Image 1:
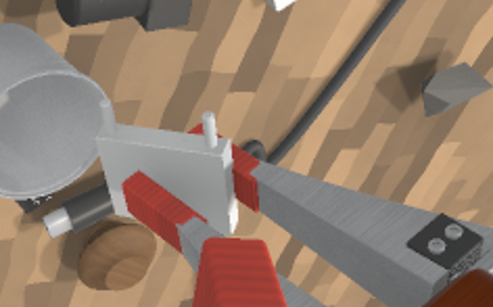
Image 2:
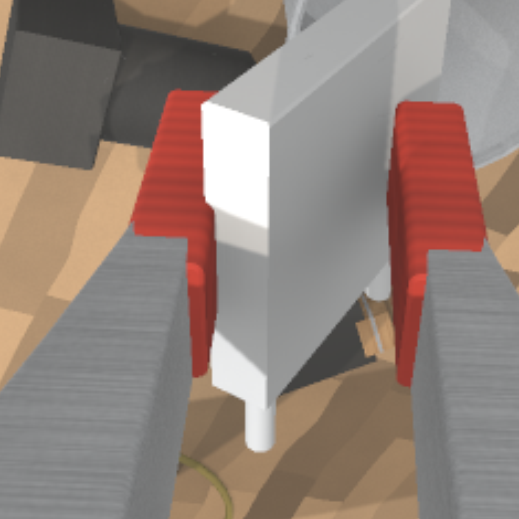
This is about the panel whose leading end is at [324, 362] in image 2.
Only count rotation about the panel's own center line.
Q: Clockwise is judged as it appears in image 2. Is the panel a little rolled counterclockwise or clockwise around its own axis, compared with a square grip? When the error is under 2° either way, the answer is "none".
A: clockwise
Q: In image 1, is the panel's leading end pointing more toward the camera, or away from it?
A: toward
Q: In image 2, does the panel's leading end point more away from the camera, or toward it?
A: away
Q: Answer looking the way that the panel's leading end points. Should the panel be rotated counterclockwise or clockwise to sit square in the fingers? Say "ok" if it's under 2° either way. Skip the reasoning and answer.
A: counterclockwise
